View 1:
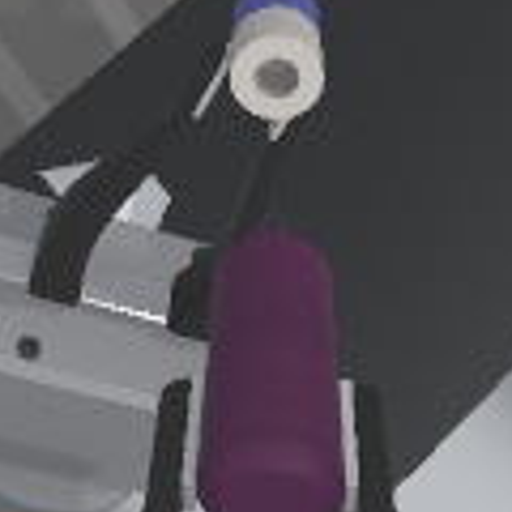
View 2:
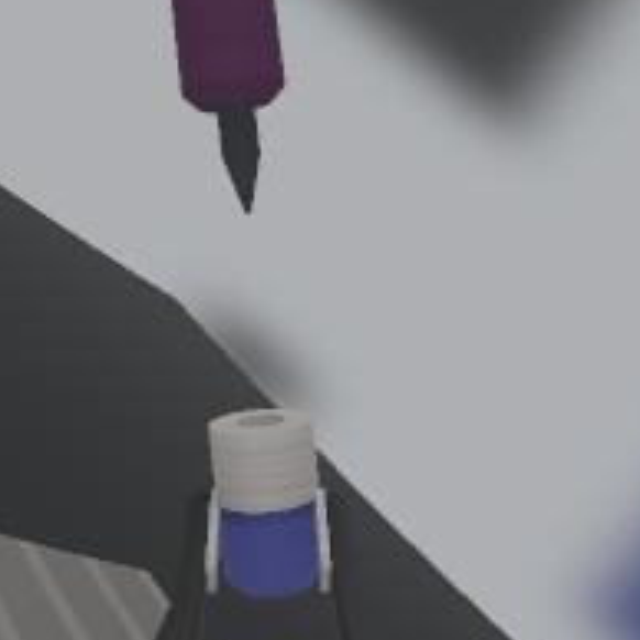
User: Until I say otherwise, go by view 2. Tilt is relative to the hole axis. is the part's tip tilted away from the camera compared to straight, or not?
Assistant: no
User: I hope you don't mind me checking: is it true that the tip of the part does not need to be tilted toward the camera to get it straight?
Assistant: Yes
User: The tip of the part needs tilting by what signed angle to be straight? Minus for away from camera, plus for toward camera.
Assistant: -2°
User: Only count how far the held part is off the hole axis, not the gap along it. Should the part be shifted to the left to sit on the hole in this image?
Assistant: Yes
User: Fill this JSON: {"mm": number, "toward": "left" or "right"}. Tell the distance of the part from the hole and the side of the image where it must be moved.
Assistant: {"mm": 1.0, "toward": "left"}
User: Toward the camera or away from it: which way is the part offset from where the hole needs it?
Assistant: Toward
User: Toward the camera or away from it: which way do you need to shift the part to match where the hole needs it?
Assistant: Away
